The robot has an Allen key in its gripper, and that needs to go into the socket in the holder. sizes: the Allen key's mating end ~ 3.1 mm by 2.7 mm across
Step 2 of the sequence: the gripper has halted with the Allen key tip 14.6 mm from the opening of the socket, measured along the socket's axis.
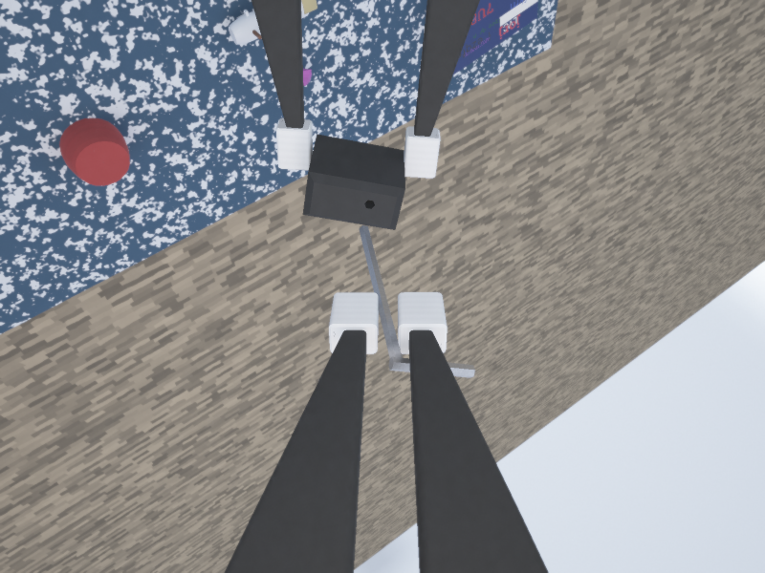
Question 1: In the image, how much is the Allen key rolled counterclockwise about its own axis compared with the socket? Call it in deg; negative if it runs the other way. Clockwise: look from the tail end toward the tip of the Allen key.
-7
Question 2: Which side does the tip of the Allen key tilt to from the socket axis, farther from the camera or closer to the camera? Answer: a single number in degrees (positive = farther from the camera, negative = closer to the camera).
-1
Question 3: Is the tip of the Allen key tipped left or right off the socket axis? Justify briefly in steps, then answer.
Tip at (363, 229)
50 mm back along its center line: (395, 354)
If it were straight, that would be at (356, 351)
The difference has a component of 39.0 px right
At about 4.46 px/mm, that's 39.0 / 4.46 = 8.7 mm
Its tail end leans asin(8.7 / 50) = 10° that way, so its tip points left
Answer: Left
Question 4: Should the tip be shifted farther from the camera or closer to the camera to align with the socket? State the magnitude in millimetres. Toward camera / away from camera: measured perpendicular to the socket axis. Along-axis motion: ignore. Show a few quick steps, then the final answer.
Tip at (363, 229), socket at (369, 204)
Gap along the axis ≈ 14.6 mm
Pushed straight in, it lands at (365, 203)
Its miss has a component of 0.8 px closer to the camera
Scale that way ≈ 2.82 px/mm
Offset = 0.8 / 2.82 = 0.3 mm
Answer: 0.3 mm farther
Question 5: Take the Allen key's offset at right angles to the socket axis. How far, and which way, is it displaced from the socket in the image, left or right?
1.3 mm left
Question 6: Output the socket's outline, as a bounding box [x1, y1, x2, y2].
[364, 200, 374, 208]
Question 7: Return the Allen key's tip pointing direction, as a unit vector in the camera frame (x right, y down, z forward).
[-0.17, -0.64, 0.75]
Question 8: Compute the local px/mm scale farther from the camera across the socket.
2.8
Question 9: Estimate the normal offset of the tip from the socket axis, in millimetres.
1.3
